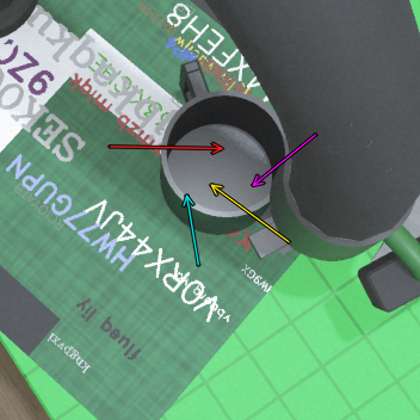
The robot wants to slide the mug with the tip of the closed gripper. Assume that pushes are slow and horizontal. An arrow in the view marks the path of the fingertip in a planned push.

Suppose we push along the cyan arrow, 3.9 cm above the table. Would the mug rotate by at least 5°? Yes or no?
Yes

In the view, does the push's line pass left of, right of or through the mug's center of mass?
Left of it

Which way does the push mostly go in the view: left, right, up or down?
up
